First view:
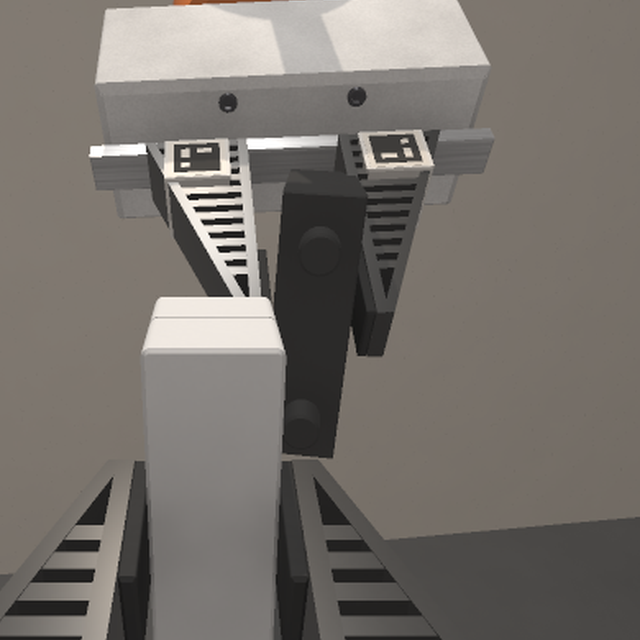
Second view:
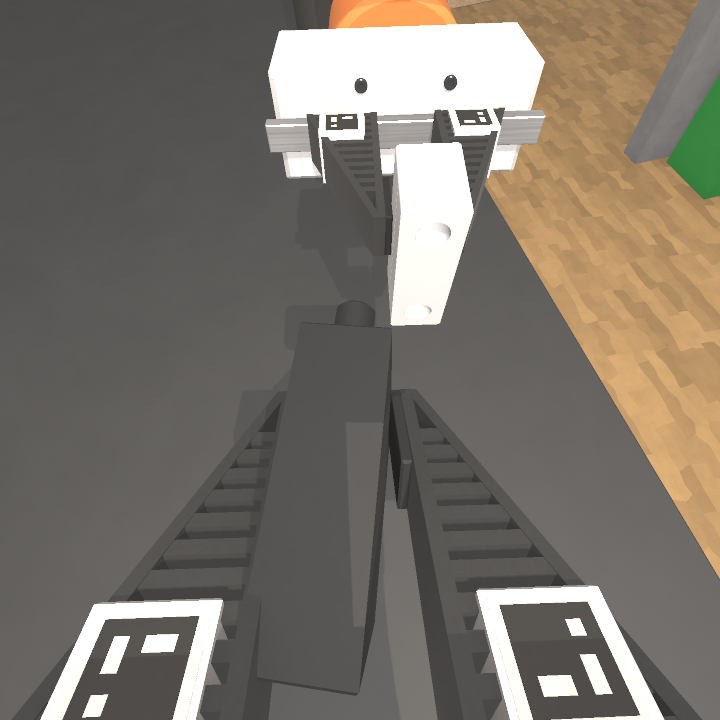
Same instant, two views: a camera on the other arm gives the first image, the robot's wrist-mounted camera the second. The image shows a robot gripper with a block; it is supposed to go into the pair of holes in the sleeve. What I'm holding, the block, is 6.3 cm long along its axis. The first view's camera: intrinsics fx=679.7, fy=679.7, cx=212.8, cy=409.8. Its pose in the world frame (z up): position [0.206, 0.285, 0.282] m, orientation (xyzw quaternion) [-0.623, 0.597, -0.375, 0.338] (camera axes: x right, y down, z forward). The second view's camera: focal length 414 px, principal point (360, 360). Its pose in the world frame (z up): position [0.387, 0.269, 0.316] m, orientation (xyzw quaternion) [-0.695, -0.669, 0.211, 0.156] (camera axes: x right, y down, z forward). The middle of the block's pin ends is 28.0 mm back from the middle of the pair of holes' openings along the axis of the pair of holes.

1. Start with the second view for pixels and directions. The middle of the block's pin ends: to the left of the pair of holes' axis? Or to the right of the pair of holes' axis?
Left
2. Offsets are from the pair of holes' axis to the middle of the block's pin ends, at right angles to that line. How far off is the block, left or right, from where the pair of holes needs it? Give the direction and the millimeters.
18 mm left
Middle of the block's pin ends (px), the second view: (361, 349)
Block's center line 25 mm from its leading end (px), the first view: (310, 315)
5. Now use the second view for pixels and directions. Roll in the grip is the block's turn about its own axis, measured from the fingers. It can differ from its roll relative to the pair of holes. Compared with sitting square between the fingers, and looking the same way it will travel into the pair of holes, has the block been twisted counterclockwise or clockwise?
counterclockwise
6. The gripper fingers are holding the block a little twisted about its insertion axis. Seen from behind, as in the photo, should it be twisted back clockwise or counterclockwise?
Clockwise
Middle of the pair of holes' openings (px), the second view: (424, 278)
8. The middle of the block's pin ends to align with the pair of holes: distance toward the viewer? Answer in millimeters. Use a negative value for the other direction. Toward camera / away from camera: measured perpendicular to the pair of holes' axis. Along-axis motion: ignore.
-11
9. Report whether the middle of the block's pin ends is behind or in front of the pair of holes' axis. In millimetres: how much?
In front, 11 mm
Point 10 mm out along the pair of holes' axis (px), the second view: (427, 306)
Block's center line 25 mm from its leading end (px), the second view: (349, 447)
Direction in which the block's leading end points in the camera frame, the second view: [0.11, -0.90, 0.41]
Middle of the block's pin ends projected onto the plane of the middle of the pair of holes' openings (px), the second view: (359, 260)
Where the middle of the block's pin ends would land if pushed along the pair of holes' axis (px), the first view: (331, 406)
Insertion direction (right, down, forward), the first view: [0.00, 0.41, -0.91]
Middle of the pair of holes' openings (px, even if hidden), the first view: (213, 457)
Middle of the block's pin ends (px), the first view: (309, 349)
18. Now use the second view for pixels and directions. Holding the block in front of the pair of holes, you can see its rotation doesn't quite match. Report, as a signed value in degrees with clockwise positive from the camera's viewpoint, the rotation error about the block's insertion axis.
-3 degrees
